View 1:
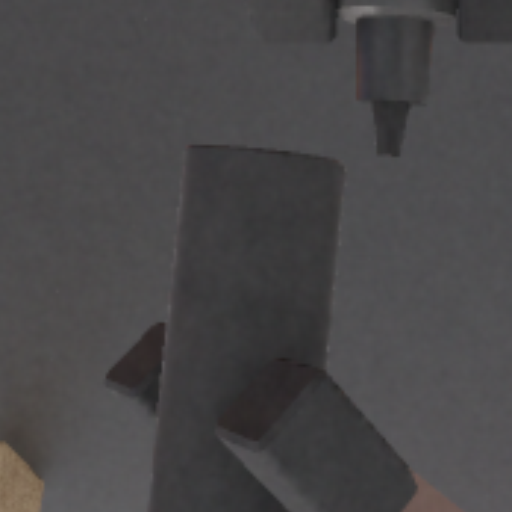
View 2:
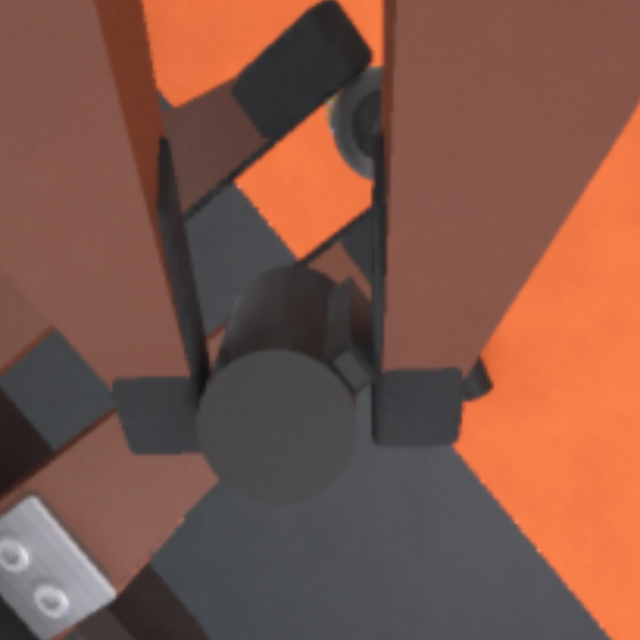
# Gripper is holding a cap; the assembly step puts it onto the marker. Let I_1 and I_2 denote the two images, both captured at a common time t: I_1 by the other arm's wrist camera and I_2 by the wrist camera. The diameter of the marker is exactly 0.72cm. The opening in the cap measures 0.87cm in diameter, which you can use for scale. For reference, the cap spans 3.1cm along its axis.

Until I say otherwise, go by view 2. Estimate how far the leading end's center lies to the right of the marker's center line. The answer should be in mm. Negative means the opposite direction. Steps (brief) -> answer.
Leading end at [293, 329], marker at [393, 130]
Gap along the axis ≈ 0.6 mm
Pushed straight on, it lands at [293, 328]
Its miss has a component of 99.6 px to the left
Scale that way ≈ 10.35 px/mm
Offset = 99.6 / 10.35 = 9.6 mm
So: -9.6

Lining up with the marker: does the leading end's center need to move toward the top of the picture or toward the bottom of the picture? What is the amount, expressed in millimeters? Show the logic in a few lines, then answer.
Leading end at [293, 329], marker at [393, 130]
Gap along the axis ≈ 0.6 mm
Pushed straight on, it lands at [293, 328]
Its miss has a component of 197.0 px toward the bottom of the picture
Scale that way ≈ 10.82 px/mm
Offset = 197.0 / 10.82 = 18.2 mm
So: up, 18.2 mm

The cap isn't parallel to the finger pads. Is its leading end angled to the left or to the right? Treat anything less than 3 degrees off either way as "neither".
neither

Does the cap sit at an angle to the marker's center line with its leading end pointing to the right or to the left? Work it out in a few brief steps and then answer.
Leading end at [293, 329]
30 mm back along its center line: [277, 426]
If it were straight, that would be at [287, 398]
The difference has a component of 10.7 px to the left
At about 12.79 px/mm, that's 10.7 / 12.79 = 0.8 mm
Its back end leans asin(0.8 / 30) = 2° that way, so its leading end points to the right
So: right

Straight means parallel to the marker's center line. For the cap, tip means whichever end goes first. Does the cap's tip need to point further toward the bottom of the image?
Yes

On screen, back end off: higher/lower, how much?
Lower, 4°
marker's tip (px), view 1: [388, 156]
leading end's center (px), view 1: [266, 154]
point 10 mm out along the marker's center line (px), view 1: [382, 264]
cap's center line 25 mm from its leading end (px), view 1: [233, 479]
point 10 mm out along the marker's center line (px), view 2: [399, 135]
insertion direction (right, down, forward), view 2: [-0.02, -0.39, 0.92]
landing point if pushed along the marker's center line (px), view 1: [267, 146]
